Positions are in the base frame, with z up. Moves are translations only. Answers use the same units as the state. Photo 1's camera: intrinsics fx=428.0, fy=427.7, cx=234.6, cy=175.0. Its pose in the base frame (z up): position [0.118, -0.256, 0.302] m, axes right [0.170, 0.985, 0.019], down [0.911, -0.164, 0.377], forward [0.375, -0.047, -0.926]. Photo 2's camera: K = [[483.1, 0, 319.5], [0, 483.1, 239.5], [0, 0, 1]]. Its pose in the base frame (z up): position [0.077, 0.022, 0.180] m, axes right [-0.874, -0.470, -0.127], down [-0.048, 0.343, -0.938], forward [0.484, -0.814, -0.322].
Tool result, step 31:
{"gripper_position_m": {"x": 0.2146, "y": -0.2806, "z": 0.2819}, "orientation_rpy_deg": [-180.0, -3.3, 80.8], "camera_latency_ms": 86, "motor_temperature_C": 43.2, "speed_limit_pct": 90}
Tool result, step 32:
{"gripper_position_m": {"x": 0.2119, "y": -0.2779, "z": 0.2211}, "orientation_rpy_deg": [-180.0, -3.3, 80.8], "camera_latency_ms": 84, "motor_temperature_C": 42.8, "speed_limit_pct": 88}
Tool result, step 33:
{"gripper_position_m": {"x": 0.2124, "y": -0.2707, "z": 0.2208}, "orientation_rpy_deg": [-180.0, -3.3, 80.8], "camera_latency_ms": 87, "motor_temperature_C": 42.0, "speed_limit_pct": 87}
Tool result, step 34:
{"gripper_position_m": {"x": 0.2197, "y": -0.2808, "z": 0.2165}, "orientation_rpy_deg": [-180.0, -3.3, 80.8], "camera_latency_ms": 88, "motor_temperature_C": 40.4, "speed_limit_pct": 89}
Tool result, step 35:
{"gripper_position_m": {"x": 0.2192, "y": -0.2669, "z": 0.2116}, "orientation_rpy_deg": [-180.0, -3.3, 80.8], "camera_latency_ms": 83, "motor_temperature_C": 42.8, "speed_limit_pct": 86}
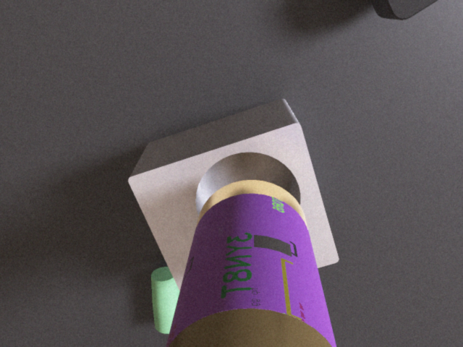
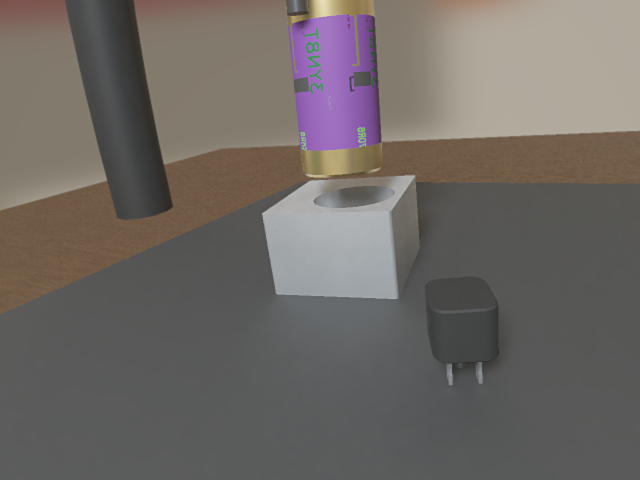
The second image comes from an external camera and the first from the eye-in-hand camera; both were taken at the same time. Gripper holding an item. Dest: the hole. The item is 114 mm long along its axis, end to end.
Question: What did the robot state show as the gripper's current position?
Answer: {"x": 0.2192, "y": -0.2669, "z": 0.2116}

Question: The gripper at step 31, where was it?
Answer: {"x": 0.2146, "y": -0.2806, "z": 0.2819}

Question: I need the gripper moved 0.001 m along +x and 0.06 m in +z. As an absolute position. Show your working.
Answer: Now at {"x": 0.2192, "y": -0.2669, "z": 0.2116}
Move by {"x": 0.0010, "y": 0.0000, "z": 0.0600}
x: 0.2192 + 0.0010 = 0.2202
y: -0.2669 + 0.0000 = -0.2669
z: 0.2116 + 0.0600 = 0.2716
Answer: {"x": 0.2202, "y": -0.2669, "z": 0.2716}
